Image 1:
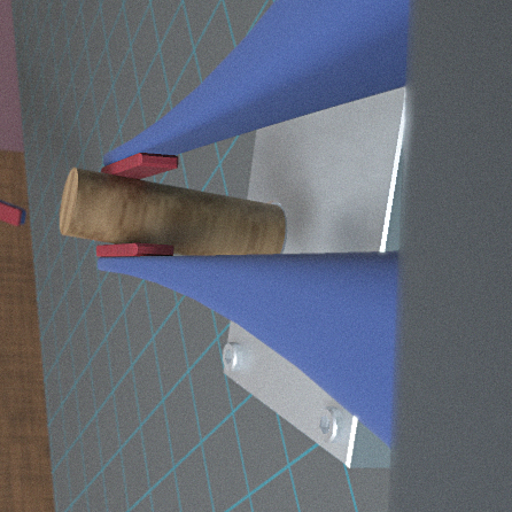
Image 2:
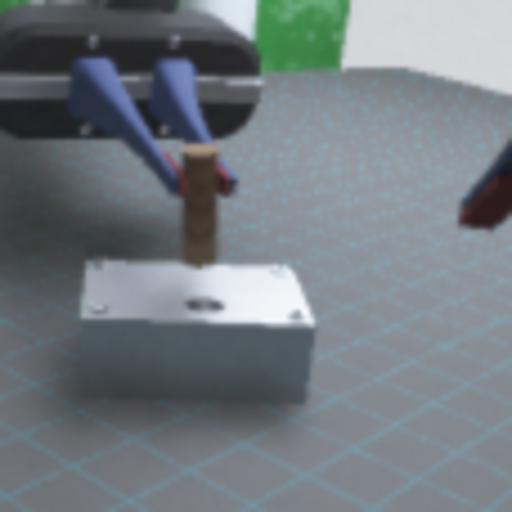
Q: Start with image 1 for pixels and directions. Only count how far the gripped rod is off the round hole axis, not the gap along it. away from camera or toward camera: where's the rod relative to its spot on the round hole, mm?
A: toward camera, 16.3 mm
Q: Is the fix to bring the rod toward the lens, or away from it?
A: Away from the lens, 16.3 mm.
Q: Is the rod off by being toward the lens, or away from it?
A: Toward the lens, 16.3 mm.
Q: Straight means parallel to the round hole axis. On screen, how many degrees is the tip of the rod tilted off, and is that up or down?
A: 6°, down
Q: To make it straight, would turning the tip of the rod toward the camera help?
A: No
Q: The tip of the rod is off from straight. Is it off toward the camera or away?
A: toward
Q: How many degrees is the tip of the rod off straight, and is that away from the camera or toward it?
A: 3°, toward the camera
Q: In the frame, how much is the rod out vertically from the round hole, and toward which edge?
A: 0.7 mm, toward the bottom edge
